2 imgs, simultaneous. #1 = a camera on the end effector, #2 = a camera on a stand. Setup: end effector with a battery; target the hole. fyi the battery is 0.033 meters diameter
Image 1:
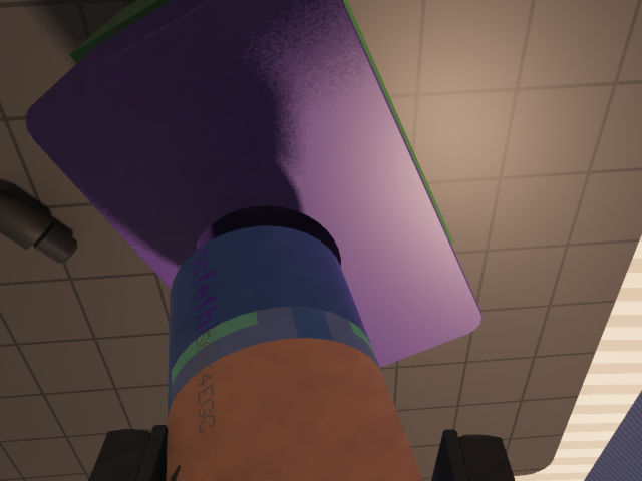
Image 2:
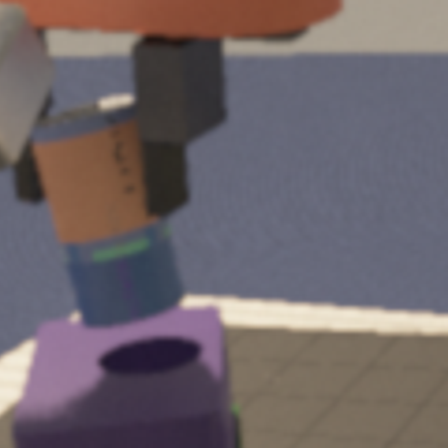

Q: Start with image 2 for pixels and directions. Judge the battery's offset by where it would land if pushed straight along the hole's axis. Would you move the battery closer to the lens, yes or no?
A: No
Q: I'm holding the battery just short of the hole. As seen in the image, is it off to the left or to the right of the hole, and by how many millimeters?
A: To the left, 3 mm
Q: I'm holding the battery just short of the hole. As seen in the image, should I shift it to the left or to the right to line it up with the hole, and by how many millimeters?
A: To the right, 3 mm
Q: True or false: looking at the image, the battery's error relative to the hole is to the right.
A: False
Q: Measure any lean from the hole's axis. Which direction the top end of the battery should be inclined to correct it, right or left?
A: It should be inclined to the right.
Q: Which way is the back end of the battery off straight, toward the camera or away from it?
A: Away from the camera, by 6.2°.
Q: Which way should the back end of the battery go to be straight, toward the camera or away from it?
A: Toward the camera, by 6.2°.
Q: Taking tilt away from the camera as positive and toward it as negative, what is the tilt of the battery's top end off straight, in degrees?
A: +6.2°
